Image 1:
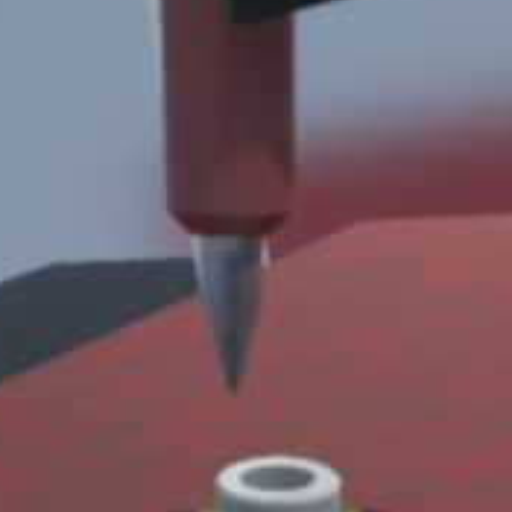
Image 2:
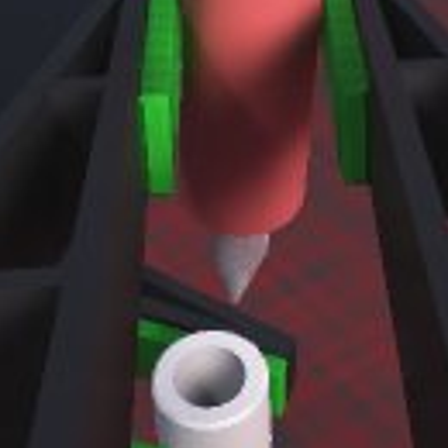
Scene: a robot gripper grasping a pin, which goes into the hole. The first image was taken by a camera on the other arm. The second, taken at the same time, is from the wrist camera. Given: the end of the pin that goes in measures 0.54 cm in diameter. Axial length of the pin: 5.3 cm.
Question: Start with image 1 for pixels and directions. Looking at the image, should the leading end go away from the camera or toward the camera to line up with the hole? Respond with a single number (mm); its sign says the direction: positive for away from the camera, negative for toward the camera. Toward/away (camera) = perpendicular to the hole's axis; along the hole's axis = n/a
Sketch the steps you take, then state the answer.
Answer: Image 1: leading end at (233, 394), hole at (277, 477)
Image 2: leading end at (234, 299), hole at (209, 376)
Let g be the gap along the axis, d the offset away from image 1's camera, and s the offset to the right in image 1
s ≈ -3.8 mm
In image 1 it looks 7.5 mm out along the axis: 0.93 g + 0.36 d + 0.01 s = 7.5
In image 2 it looks 3.0 mm across the axis (right is positive): 0.91 d - 0.41 s = 3.0
Solving: g = 7.5 mm, d = 1.6 mm
=> -1.6
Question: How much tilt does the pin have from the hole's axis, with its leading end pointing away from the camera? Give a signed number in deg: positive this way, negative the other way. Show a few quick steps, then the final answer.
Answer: If it were straight, the pin would be seen about 73° from end-on
It's seen about 78° from end-on
Its tail end leans 78 - 73 = 5° away from the camera, so its leading end points toward the camera
=> -5
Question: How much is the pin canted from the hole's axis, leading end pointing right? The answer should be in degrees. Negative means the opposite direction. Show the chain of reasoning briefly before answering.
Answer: Leading end at (233, 394)
30 mm back along its center line: (228, 39)
If it were straight, that would be at (227, 39)
The difference has a component of 0.7 px right
At about 12.24 px/mm, that's 0.7 / 12.24 = 0.1 mm
Its tail end leans asin(0.1 / 30) = 0° that way
=> 0
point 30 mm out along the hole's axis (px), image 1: (275, 136)
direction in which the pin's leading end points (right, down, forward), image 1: [-0.01, 0.96, 0.29]
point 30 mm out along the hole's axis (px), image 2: (190, 160)
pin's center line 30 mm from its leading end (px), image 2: (247, 76)
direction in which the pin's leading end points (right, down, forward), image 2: [-0.08, 0.77, 0.64]
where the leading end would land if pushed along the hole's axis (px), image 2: (238, 347)
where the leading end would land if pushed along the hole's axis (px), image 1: (235, 472)
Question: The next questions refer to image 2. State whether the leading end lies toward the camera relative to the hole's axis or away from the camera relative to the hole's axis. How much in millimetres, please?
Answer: away, 2.9 mm
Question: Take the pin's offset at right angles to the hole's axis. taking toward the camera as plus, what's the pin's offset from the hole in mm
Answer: -2.9 mm
